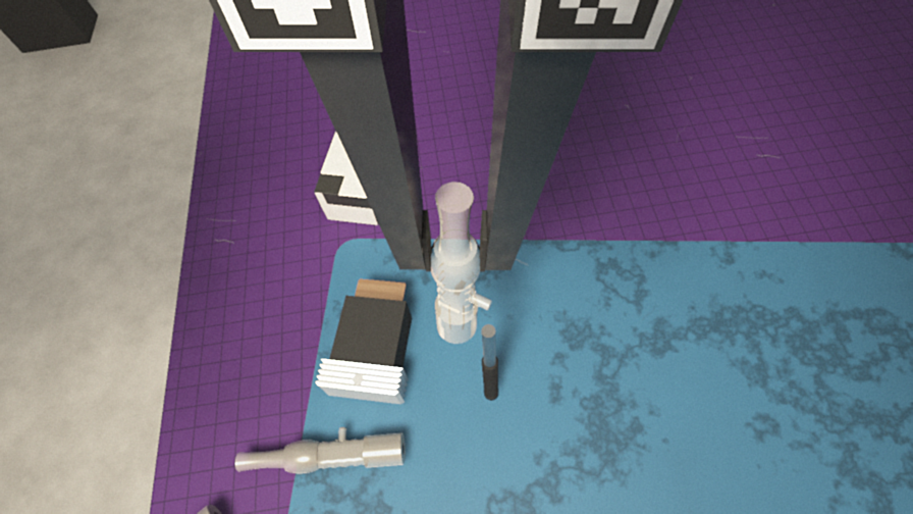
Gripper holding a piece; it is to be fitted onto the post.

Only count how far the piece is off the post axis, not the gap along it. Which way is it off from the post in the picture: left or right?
Left
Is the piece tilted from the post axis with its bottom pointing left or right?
Left
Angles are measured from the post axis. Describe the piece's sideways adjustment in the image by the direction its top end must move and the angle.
Left, 3°
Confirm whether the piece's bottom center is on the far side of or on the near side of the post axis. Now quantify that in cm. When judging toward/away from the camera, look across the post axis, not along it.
0.16 cm to the far side
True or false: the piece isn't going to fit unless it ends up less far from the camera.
True
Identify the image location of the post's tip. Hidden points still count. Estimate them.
(488,331)
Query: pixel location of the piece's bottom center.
(456,325)
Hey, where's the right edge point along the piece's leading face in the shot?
(476,323)
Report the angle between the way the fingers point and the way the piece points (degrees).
4
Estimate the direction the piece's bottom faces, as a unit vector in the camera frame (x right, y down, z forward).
[0.01, 0.49, 0.87]
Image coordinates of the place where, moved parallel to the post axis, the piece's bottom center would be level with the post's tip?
(457,330)
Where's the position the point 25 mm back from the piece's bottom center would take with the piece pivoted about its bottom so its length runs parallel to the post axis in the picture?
(451,296)
